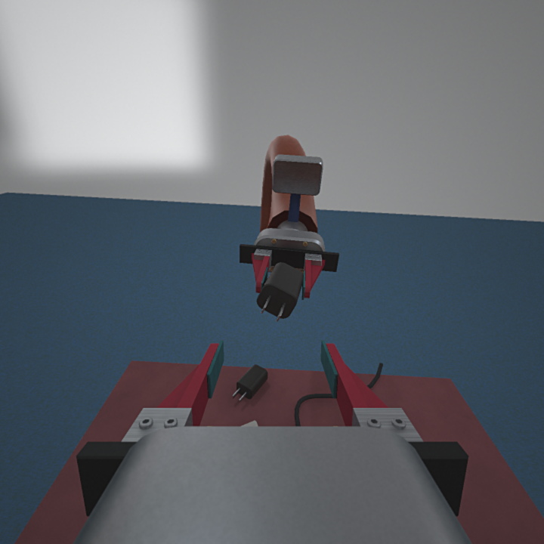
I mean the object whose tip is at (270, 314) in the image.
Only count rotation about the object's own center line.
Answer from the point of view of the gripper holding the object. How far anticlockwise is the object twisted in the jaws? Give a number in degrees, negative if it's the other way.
21
